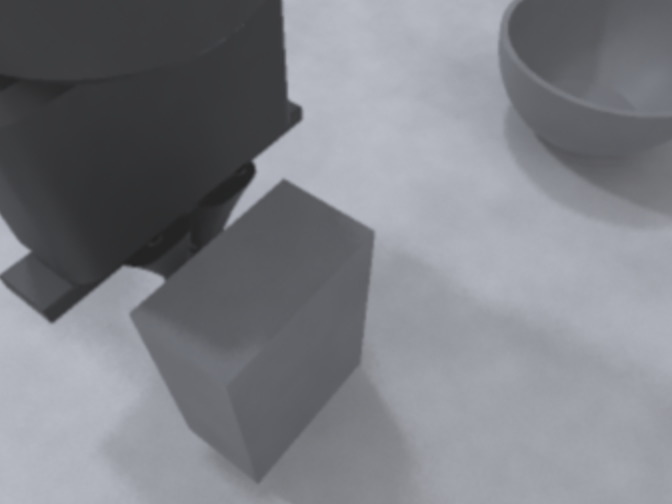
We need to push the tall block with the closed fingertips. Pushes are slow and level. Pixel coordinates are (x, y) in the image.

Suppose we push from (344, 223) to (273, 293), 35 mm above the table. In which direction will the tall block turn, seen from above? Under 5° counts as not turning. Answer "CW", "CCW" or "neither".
CCW
